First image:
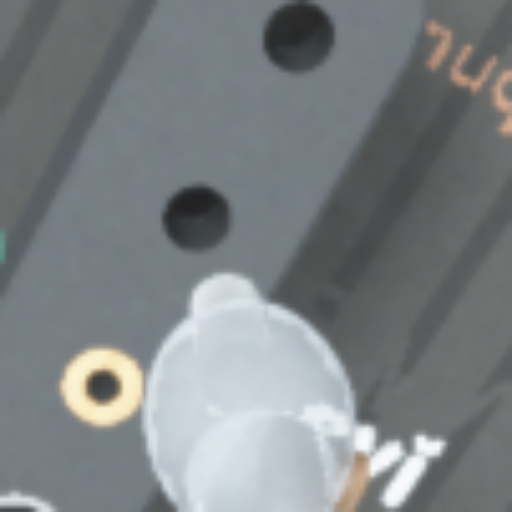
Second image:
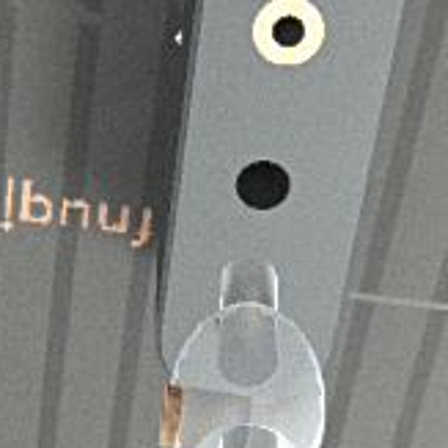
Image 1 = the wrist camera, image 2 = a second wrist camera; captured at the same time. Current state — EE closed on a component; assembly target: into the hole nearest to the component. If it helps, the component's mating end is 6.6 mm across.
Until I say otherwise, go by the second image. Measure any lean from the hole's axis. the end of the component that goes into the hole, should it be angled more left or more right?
left
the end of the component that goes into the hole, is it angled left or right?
right
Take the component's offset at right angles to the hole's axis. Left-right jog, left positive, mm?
-2.2 mm
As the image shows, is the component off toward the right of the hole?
No
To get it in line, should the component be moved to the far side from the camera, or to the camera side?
To the far side from the camera, 1.3 mm.
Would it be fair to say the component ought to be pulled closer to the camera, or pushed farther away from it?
pushed
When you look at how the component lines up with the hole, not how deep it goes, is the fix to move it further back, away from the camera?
Yes
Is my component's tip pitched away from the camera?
Yes.
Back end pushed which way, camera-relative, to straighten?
Away from the camera.
